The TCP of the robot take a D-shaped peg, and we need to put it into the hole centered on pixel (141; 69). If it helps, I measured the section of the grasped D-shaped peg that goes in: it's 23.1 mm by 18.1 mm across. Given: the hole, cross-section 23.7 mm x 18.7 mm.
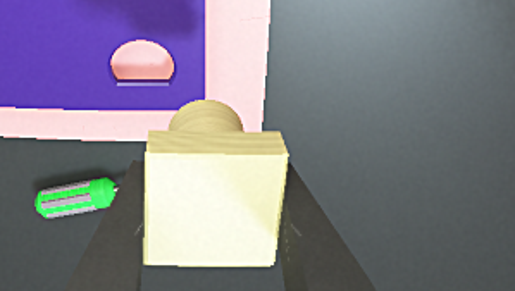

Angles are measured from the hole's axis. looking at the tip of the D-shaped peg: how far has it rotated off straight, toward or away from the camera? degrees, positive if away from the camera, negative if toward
+14.1°
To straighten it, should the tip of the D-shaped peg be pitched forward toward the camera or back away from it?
The tip should be pitched forward toward the camera.
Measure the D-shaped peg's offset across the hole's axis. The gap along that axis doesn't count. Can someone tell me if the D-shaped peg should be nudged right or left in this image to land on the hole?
It should be nudged left.
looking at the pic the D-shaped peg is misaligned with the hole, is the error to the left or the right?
to the right
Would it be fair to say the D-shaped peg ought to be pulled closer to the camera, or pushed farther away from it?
pushed
